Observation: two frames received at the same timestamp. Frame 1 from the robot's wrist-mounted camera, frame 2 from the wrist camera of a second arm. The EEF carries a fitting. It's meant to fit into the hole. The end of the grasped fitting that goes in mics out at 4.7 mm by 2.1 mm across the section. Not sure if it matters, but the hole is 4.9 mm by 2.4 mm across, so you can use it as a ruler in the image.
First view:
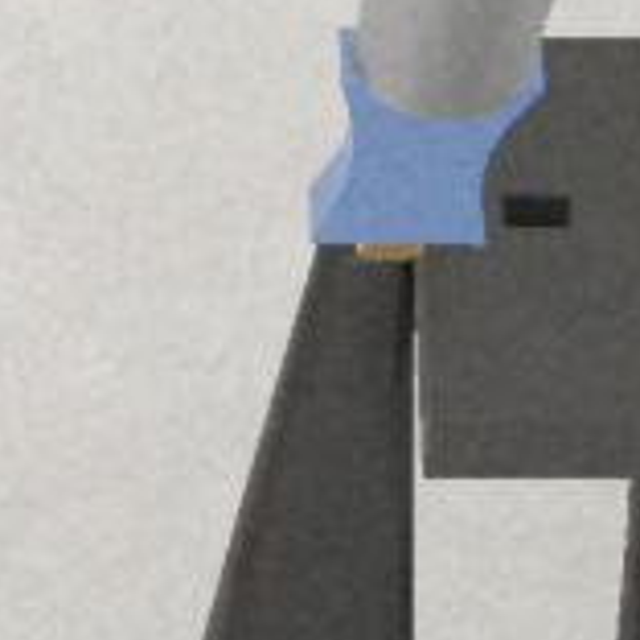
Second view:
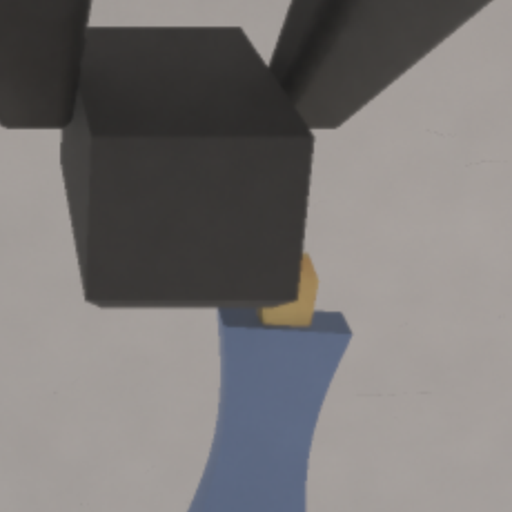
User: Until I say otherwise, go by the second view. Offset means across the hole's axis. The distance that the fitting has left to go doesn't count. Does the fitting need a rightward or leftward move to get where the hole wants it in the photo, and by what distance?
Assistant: Leftward, 11 mm

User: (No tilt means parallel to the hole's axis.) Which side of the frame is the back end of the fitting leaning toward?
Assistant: Left

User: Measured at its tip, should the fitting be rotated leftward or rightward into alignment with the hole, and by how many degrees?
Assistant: Leftward, 3.8°

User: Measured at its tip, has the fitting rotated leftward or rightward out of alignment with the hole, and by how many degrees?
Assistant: Rightward, 3.8°
